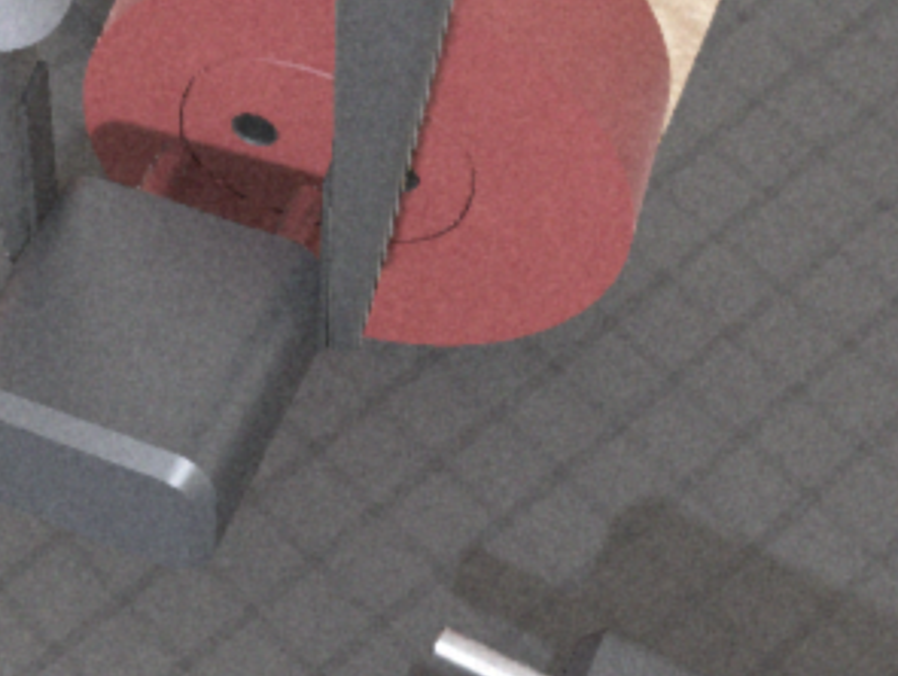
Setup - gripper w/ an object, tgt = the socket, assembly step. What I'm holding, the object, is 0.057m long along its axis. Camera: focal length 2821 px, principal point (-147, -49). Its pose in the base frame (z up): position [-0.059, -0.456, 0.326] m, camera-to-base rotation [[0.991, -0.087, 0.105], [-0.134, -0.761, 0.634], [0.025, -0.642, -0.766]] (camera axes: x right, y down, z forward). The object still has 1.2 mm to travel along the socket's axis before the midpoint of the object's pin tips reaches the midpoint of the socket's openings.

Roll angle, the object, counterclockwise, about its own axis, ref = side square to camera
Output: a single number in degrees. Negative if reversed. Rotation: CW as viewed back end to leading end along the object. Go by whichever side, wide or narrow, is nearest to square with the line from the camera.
18
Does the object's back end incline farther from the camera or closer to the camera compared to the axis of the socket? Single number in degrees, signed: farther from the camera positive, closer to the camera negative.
-5
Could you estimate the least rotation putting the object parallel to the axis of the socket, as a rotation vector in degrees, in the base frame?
[5, -3, 6]
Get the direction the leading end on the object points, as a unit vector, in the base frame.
[0.58, 0.81, -0.09]
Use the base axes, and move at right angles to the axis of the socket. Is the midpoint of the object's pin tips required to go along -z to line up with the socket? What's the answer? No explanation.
no
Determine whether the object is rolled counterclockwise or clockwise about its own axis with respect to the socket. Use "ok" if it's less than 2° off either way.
counterclockwise
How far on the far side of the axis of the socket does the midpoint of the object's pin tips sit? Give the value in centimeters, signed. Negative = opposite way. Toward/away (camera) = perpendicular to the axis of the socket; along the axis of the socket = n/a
0.9
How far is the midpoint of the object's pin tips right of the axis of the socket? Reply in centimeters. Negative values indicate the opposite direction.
-0.9
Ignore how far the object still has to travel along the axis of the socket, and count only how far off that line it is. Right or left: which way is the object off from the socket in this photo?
It's off to the left.
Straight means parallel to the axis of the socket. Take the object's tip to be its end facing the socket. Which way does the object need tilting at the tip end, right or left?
Left
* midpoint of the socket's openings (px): (324, 152)
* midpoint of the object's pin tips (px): (243, 173)
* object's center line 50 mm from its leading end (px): (90, 442)
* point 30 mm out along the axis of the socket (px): (258, 333)
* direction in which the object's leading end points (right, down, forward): [0.46, -0.61, 0.65]
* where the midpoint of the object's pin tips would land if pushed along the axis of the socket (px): (246, 166)
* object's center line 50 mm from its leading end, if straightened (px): (125, 480)
